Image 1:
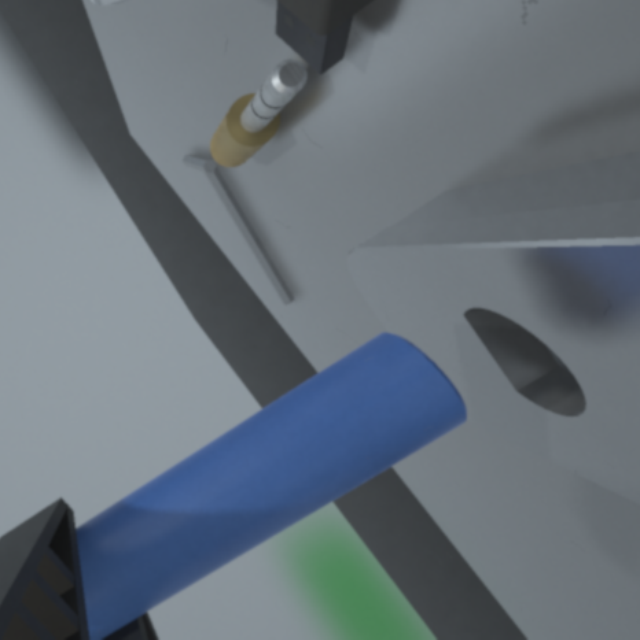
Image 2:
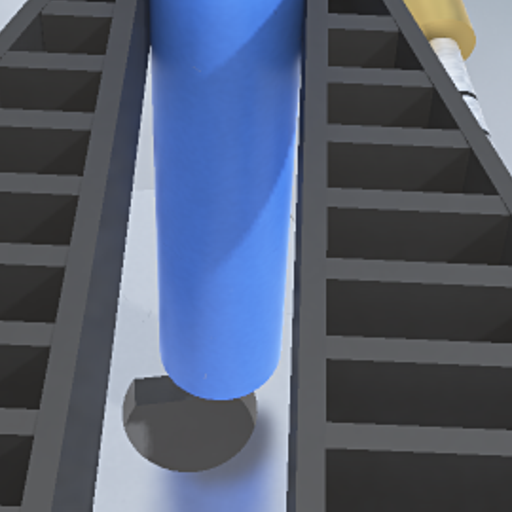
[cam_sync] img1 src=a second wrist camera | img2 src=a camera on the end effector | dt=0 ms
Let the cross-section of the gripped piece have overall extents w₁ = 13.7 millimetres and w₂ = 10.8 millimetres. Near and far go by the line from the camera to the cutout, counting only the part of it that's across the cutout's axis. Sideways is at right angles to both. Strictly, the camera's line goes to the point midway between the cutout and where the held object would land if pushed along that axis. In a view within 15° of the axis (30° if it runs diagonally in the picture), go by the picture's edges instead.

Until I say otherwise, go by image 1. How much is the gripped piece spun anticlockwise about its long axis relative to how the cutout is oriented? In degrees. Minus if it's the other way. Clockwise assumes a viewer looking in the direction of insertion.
-10
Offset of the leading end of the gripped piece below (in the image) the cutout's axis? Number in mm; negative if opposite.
-4.1
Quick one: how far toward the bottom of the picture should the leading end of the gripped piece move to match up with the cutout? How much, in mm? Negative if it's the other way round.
4.1
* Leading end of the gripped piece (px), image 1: x=423, y=374
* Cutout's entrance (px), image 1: x=518, y=360
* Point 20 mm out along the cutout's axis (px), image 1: x=369, y=449
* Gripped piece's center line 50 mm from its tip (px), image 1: x=101, y=573
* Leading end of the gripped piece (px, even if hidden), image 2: x=220, y=348
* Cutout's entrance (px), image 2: x=189, y=409
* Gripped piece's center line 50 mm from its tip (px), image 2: x=226, y=36
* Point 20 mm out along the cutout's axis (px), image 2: x=189, y=309
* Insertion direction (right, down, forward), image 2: [-0.05, 0.74, 0.67]
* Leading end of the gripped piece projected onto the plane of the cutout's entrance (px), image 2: x=219, y=391
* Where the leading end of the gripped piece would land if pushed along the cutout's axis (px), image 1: x=489, y=333
